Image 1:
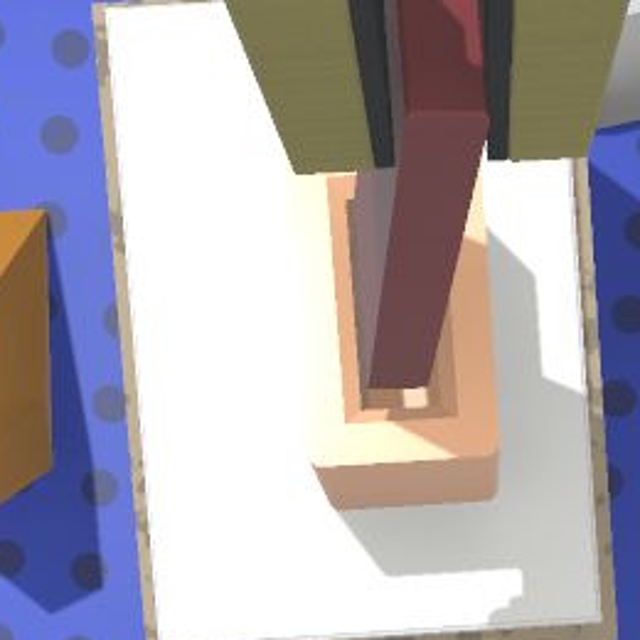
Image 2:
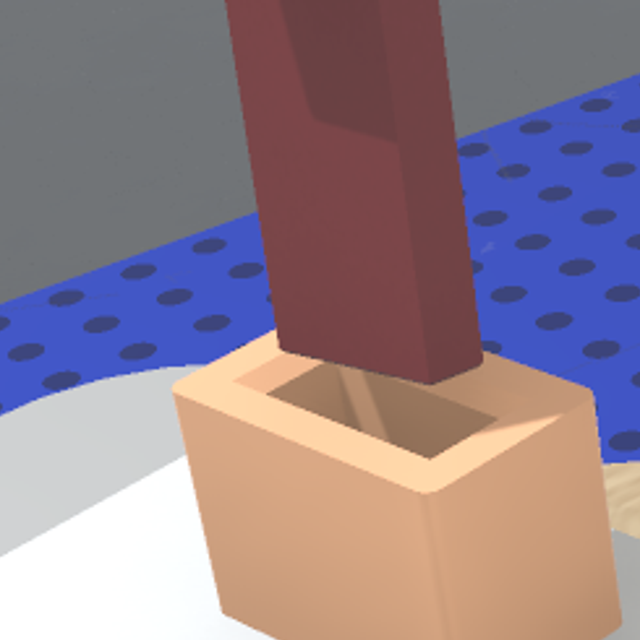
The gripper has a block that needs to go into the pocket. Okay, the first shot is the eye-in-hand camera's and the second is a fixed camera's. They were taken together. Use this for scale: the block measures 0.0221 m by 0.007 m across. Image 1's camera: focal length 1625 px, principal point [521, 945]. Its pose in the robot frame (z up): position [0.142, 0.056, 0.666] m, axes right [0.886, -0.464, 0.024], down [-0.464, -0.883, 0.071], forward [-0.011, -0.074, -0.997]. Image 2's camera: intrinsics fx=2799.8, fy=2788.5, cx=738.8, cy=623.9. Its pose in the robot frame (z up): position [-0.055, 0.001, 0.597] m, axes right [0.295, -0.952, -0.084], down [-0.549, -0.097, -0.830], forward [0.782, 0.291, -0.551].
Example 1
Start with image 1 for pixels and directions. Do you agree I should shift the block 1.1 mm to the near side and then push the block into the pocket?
No. That move goes the wrong way. Tilt the block's back end 8° left and 6° to the near side, pivoting on its leading end. Move the block 1.1 mm to the far side. Then guide it straight in.
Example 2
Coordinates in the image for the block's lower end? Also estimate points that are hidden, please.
[390, 296]
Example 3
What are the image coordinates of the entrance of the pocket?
[392, 297]
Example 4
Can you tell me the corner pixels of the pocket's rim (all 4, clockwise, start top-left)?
[344, 192], [425, 187], [440, 401], [360, 406]
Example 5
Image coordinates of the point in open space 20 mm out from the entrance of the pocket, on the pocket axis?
[382, 235]
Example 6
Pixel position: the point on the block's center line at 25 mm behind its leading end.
[407, 186]
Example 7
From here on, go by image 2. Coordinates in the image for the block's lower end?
[380, 359]
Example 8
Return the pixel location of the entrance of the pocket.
[379, 390]
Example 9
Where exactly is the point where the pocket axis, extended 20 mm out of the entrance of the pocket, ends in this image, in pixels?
[346, 204]
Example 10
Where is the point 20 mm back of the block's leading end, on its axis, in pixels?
[352, 158]
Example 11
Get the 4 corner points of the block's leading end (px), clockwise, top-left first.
[285, 352], [332, 335], [477, 367], [430, 386]
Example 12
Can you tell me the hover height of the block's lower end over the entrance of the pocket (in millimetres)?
3.8
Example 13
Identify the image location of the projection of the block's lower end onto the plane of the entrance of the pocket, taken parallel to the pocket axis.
[386, 393]
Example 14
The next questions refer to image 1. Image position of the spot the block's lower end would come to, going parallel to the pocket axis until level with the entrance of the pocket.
[392, 307]
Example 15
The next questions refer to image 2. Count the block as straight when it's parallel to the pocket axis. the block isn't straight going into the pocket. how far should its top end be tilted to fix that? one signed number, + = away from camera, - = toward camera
-10°
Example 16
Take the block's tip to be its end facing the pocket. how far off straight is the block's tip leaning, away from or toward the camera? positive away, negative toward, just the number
-10°
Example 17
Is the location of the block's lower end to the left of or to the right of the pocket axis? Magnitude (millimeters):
0.6 mm right
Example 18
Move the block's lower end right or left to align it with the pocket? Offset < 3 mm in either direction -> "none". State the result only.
none
